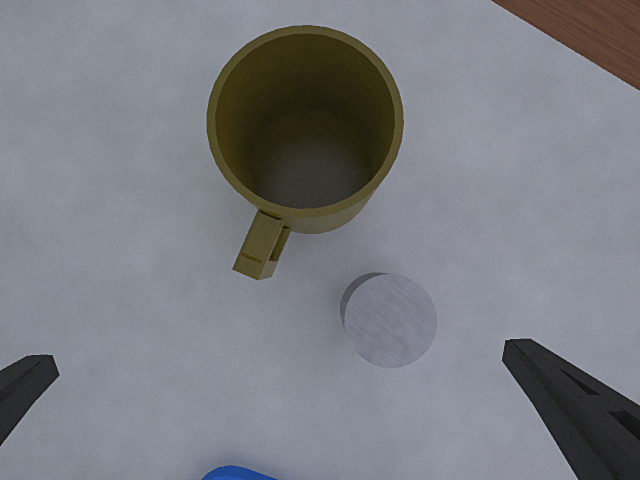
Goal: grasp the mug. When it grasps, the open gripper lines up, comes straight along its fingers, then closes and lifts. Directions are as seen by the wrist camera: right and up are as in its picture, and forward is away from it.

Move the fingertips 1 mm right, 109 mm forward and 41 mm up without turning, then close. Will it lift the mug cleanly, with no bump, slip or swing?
Yes.
